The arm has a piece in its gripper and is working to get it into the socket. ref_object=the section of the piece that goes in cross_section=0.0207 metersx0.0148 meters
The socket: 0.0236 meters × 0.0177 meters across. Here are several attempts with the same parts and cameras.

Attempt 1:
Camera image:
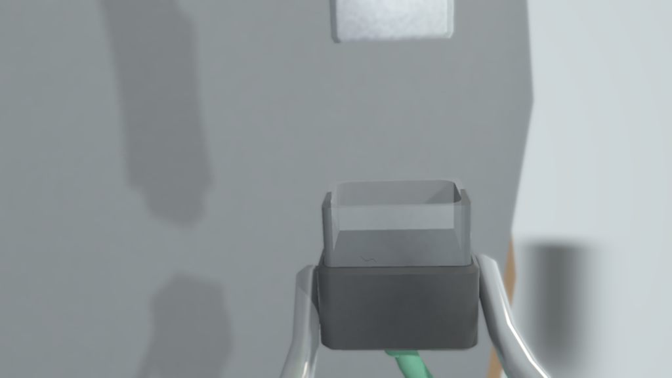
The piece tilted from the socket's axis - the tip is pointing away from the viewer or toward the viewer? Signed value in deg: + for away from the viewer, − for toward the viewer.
0.0
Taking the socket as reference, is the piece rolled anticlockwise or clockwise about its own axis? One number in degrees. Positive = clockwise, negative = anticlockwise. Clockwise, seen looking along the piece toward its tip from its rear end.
0.0
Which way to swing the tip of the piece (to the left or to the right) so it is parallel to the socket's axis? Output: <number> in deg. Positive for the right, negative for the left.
0.0
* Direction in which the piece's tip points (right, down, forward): [0.05, 0.97, 0.25]

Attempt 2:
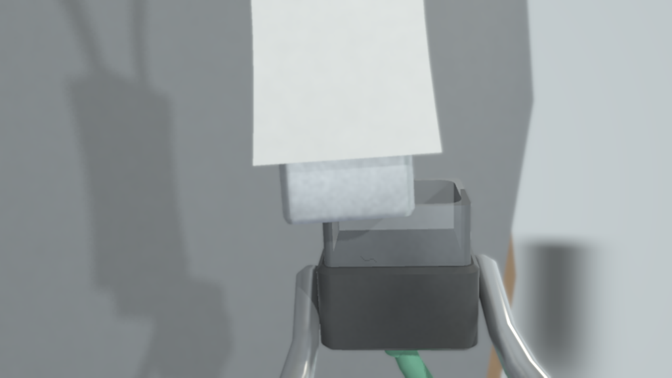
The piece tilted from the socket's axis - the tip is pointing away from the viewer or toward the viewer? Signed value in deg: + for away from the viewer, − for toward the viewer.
-5.1
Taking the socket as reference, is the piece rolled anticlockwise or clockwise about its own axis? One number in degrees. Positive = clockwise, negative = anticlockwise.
-8.0
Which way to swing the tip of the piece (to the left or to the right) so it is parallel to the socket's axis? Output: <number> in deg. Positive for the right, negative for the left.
-1.4
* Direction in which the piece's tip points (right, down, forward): [0.06, 0.99, 0.16]

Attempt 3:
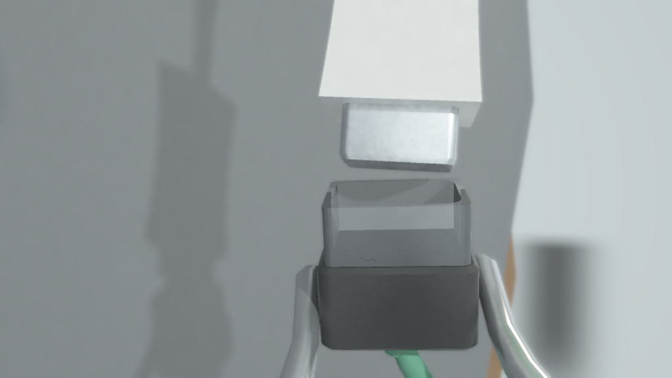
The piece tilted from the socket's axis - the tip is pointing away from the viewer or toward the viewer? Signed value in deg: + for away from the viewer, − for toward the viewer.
-18.8
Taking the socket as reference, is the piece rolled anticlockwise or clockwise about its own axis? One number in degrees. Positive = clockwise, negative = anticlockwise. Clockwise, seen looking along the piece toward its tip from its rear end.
+3.2
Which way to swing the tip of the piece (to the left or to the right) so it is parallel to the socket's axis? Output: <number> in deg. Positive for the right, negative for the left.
+4.7
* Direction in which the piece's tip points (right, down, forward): [-0.07, 1.00, -0.07]

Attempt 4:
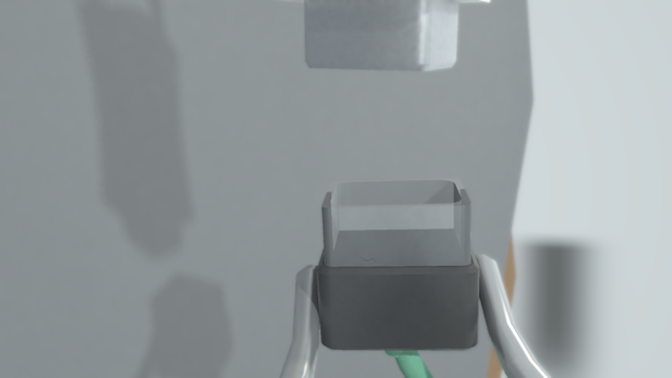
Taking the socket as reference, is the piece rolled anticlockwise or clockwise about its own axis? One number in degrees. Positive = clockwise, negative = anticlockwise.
+23.1
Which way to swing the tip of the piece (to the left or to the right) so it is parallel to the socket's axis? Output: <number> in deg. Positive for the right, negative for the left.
+2.6
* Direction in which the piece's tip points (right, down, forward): [0.00, 0.97, 0.25]

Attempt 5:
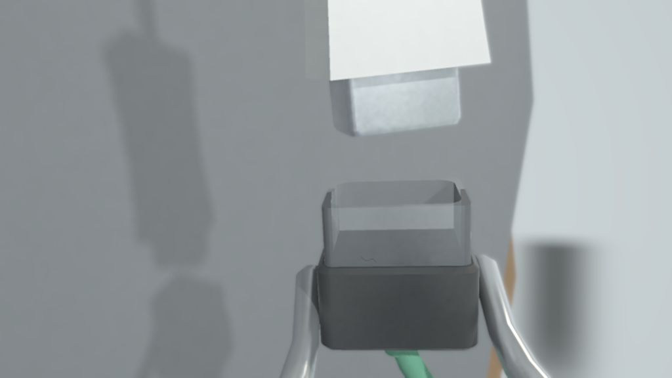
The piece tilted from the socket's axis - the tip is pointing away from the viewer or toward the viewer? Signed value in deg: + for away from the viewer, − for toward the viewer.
-1.4
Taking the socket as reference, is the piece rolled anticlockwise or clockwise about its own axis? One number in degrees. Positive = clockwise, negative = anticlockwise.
-17.8
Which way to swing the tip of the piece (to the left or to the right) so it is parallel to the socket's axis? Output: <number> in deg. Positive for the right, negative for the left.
-3.2
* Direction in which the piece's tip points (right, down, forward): [0.10, 0.97, 0.22]

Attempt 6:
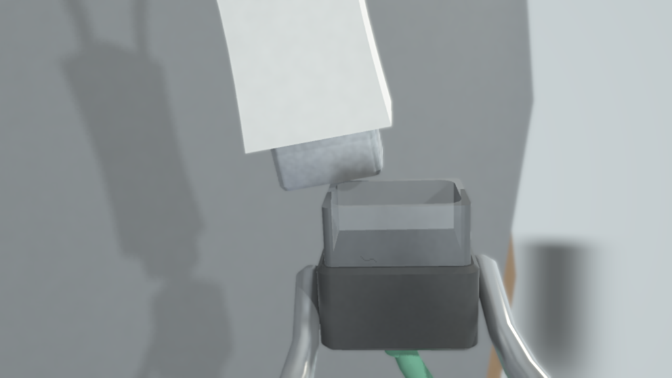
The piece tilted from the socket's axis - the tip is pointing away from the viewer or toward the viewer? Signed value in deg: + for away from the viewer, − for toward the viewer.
+4.1
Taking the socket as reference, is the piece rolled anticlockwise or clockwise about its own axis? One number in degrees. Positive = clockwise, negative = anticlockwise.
+0.3
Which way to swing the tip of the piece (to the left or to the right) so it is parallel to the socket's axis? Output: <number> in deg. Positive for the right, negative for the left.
-9.1
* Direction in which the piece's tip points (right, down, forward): [0.21, 0.93, 0.30]

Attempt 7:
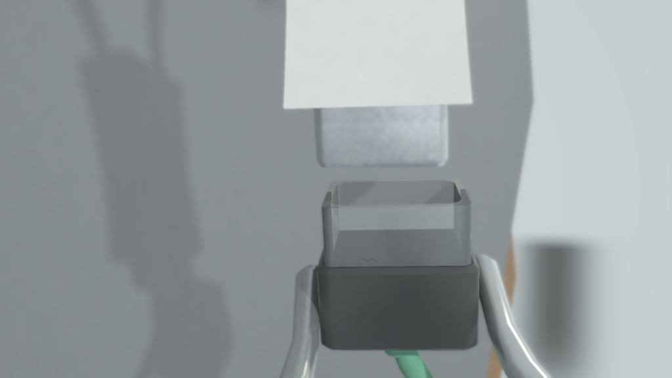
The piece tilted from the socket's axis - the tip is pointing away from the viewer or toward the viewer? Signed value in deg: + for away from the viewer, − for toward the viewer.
+0.2
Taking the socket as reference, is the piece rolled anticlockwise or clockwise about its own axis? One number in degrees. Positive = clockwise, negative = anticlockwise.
+4.3
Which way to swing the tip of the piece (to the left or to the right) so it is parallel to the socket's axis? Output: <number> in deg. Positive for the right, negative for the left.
0.0
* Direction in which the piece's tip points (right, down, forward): [0.05, 0.97, 0.25]

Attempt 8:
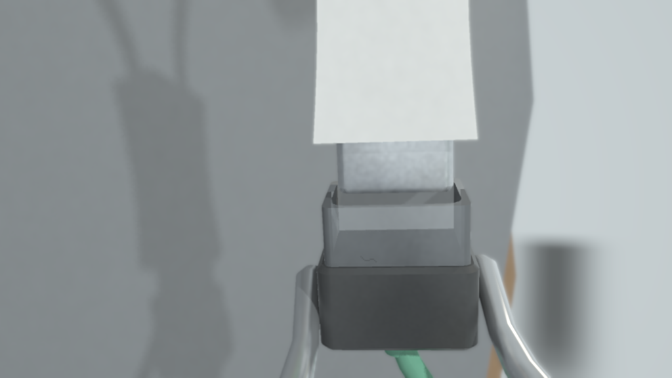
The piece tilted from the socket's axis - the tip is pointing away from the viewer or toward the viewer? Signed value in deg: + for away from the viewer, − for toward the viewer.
-0.2
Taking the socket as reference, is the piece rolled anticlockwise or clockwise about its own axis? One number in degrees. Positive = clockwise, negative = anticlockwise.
0.0
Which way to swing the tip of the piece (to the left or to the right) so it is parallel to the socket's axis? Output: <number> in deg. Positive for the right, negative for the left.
+0.2
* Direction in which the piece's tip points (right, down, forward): [0.04, 0.97, 0.24]
